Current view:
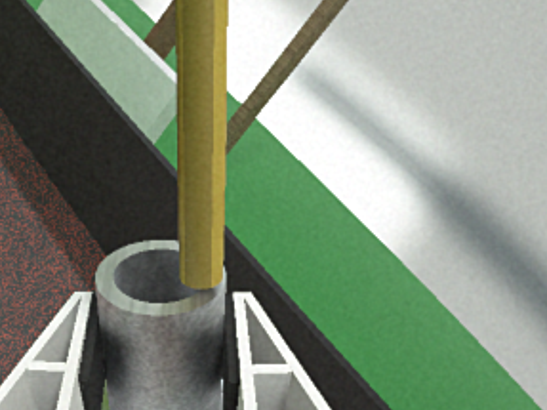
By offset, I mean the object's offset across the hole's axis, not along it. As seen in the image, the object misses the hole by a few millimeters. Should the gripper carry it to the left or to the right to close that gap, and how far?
To the left, 6.8 mm
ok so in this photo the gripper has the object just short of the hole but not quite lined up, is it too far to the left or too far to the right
too far to the right
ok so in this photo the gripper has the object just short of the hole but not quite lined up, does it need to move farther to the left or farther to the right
farther to the left
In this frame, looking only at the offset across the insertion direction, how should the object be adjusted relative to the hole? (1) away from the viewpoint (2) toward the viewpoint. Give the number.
1
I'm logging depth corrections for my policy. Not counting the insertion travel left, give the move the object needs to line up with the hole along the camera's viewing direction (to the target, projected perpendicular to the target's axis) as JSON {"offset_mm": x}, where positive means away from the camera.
{"offset_mm": 2.3}
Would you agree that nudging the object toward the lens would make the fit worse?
Yes
